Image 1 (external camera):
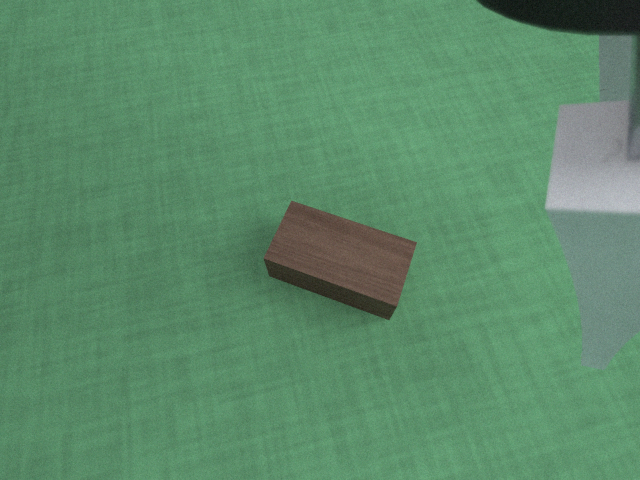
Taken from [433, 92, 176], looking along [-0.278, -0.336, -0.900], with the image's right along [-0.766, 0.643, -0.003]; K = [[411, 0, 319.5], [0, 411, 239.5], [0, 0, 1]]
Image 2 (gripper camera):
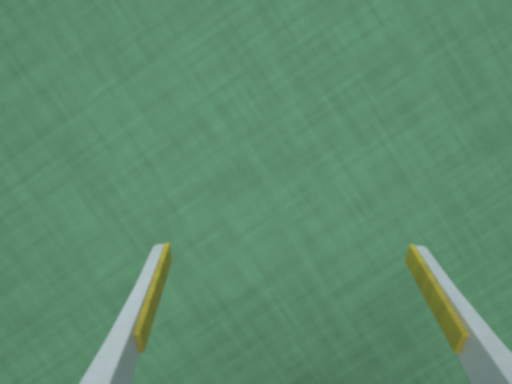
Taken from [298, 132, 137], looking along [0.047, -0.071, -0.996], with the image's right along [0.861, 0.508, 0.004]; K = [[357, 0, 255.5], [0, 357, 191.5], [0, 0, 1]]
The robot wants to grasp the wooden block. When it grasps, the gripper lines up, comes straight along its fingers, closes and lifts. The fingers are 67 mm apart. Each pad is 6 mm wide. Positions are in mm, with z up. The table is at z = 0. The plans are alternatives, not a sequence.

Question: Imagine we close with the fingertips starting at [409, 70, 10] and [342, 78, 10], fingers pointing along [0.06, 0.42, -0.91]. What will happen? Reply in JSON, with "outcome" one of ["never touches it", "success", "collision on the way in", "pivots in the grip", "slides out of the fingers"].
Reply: {"outcome": "slides out of the fingers"}

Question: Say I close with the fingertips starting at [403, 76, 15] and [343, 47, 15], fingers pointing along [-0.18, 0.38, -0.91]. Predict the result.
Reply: It's held firmly, and lifts cleanly.

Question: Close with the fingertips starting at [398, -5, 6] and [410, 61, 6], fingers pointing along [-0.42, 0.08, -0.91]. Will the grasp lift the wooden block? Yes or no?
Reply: No

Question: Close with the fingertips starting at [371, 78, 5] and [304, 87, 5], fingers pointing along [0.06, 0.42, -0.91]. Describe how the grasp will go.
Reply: A finger hits the wooden block on the way in.

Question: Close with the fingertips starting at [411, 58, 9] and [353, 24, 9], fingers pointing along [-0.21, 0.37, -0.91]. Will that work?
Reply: Yes.

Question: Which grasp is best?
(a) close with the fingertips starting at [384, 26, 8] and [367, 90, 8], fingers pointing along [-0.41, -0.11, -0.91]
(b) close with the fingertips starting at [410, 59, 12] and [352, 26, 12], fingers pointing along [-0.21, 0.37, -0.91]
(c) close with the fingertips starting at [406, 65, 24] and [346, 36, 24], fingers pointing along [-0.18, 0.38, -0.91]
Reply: (b)

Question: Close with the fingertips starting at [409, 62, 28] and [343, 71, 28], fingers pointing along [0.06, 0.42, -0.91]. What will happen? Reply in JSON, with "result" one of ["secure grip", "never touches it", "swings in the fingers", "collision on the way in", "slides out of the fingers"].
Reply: {"result": "never touches it"}

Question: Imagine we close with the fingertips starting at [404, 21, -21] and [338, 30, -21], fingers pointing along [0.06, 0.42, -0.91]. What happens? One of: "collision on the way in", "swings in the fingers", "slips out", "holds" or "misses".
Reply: collision on the way in
